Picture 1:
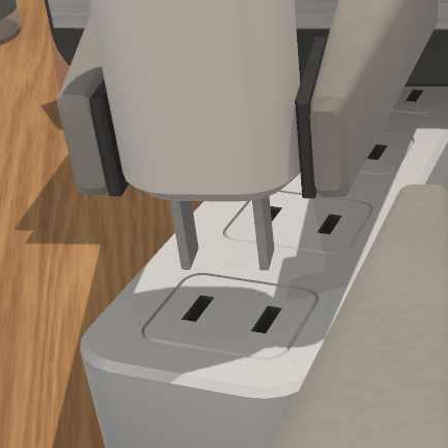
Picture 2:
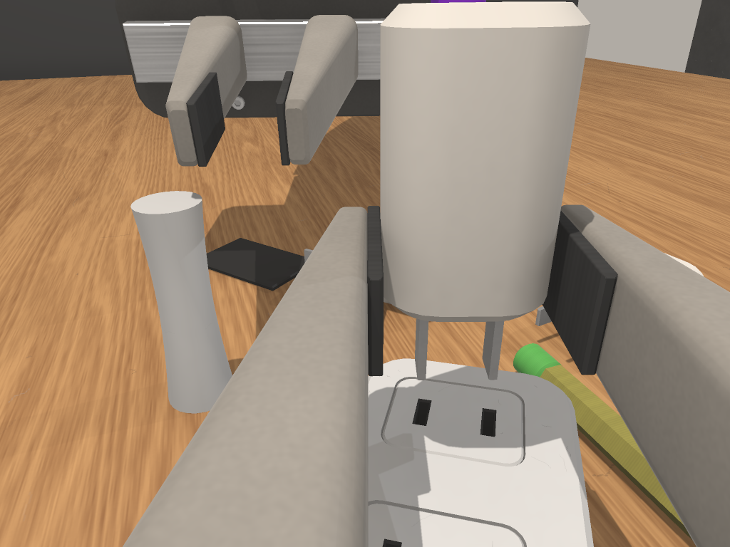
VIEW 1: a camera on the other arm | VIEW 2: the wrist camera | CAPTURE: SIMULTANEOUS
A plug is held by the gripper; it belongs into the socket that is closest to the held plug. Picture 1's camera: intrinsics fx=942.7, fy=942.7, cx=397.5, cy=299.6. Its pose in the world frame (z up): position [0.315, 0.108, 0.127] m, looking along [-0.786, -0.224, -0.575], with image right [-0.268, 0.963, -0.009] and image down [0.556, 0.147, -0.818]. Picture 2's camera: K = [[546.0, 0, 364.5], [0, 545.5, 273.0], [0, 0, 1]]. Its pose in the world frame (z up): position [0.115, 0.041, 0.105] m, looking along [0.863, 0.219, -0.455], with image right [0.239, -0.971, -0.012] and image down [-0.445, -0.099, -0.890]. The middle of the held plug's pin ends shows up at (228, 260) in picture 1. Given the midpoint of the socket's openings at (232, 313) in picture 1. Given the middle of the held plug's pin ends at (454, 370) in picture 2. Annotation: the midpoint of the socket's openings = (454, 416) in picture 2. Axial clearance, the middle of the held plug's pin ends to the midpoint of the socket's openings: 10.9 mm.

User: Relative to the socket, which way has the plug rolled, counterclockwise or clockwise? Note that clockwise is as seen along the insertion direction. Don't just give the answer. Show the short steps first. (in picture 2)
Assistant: Across its tip, its midline runs from (416, 370) to (493, 370)
Matched to the socket, that would run from (416, 365) to (494, 375)
So it's rolled about 14° counterclockwise
Answer: counterclockwise
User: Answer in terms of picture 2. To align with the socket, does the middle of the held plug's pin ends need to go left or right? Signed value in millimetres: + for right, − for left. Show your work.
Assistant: Tip at (454, 370), socket at (454, 416)
Gap along the axis ≈ 10.9 mm
Pushed straight in, it lands at (451, 416)
Its miss has a component of 3.9 px left
Scale that way ≈ 5.28 px/mm
Offset = 3.9 / 5.28 = 0.7 mm
Answer: +0.7
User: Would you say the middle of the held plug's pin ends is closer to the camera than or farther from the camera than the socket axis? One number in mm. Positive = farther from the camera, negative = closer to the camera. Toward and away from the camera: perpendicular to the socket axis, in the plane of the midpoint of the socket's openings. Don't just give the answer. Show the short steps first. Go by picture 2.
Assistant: Picture 2: tip at (454, 370), socket at (454, 416)
Picture 1: tip at (228, 260), socket at (232, 313)
Let g be the gap along the axis, d the offset away from picture 2's camera, and s the offset to the right in picture 2
s ≈ -0.7 mm
In picture 2 it looks 8.2 mm out along the axis: 0.75 g + 0.66 d = 8.2
In picture 1 it looks 8.7 mm out along the axis: 0.82 g - 0.52 d + 0.25 s = 8.7
Solving: g = 10.9 mm, d = 0.1 mm
Answer: +0.1
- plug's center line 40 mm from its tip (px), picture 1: (196, 19)
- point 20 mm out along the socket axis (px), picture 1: (218, 211)
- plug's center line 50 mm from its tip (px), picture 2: (476, 86)
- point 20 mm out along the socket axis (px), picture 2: (462, 329)
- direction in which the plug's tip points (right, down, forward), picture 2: [0.01, 0.89, 0.46]
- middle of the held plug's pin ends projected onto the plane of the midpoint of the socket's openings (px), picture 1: (236, 314)
